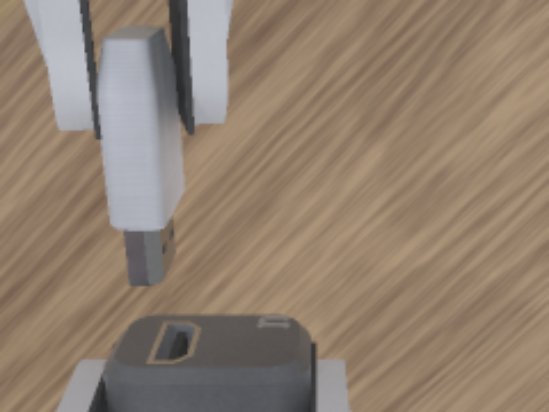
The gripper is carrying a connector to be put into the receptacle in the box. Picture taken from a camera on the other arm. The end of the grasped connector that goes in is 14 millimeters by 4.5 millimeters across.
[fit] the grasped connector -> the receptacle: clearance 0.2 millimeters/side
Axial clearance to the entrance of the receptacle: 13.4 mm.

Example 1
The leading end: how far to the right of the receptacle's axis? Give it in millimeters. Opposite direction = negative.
-2.3
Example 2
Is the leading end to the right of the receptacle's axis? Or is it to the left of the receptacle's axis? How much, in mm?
Left, 2.3 mm
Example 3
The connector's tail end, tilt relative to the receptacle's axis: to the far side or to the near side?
Near side
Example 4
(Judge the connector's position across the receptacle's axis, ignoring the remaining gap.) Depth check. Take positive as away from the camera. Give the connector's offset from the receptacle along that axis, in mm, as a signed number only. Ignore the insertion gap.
-2.7
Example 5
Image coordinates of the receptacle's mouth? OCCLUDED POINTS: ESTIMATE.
(176, 341)
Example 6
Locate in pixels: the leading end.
(155, 267)
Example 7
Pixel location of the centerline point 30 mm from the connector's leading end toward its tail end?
(136, 54)
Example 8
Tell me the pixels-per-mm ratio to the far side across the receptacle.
2.6
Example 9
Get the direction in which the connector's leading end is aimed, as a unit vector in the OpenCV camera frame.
[-0.01, 0.88, 0.47]
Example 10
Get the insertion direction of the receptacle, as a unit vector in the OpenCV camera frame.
[0.00, 0.91, 0.41]
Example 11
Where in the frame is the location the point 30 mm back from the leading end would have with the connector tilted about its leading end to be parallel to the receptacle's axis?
(137, 52)
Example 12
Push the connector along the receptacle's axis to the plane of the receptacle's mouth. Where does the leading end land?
(161, 349)
